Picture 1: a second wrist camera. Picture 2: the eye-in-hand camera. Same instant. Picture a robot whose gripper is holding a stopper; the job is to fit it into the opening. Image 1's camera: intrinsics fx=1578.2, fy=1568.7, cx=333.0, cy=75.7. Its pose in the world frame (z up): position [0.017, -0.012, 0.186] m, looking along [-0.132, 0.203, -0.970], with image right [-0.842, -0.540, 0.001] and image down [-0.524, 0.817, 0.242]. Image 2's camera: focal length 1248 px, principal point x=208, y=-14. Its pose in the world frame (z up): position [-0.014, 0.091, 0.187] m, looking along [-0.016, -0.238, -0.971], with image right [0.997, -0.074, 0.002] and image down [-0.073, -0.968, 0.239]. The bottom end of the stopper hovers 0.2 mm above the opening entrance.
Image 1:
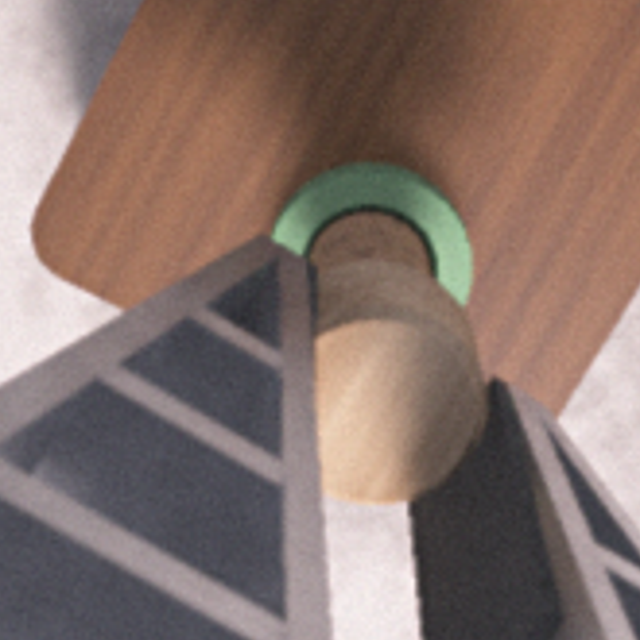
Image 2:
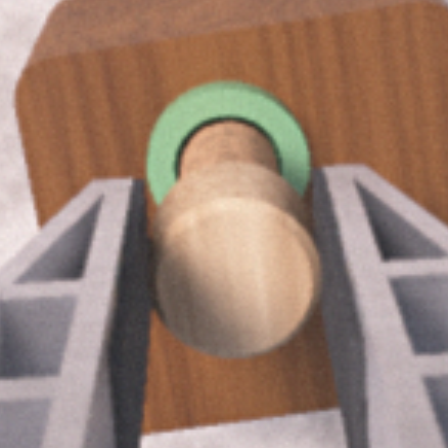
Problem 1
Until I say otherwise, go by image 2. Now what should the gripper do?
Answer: It's lined up and straight, so guide it straight in.
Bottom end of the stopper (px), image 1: x=368, y=270
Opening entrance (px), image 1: x=369, y=270
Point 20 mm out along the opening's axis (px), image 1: x=374, y=354
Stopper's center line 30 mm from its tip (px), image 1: x=376, y=407
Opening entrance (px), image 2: x=228, y=167
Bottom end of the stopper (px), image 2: x=229, y=167
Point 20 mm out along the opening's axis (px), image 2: x=231, y=237
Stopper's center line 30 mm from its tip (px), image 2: x=234, y=280
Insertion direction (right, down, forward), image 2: [0.00, -0.24, 0.97]
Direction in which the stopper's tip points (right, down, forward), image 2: [0.00, -0.24, 0.97]
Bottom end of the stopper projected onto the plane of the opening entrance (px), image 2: x=229, y=167
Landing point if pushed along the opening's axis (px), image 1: x=368, y=269
